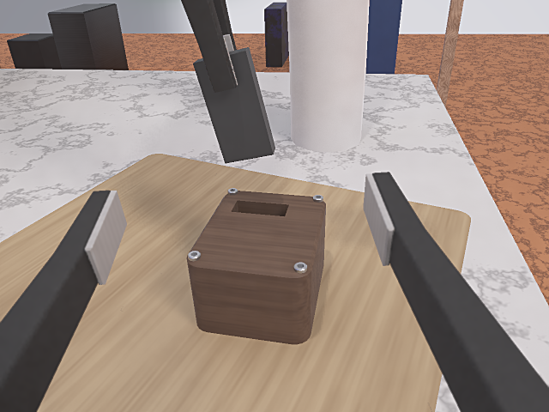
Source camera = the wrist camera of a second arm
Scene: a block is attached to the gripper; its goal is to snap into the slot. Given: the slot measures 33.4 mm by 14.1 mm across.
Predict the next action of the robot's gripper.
Swing the block's back end 12 deg right and 4 deg closer to the camera, pivoting on its lower end. Roll it 4 deg clockwise, as seen from its back end. Shift the block 4.2 mm right. Then push it straight in.
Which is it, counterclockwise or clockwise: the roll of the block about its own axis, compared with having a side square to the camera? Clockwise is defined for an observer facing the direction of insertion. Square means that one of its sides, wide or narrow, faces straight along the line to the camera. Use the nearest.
Clockwise
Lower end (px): (250, 156)
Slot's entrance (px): (260, 208)
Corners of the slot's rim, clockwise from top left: (237, 200), (289, 204), (284, 216), (230, 211)
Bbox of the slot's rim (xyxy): [230, 200, 289, 216]
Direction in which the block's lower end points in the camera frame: [0.24, 0.86, 0.45]
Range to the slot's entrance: 27.6 cm
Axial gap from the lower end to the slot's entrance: 34.6 mm
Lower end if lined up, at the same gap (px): (257, 156)
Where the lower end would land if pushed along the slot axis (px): (253, 207)
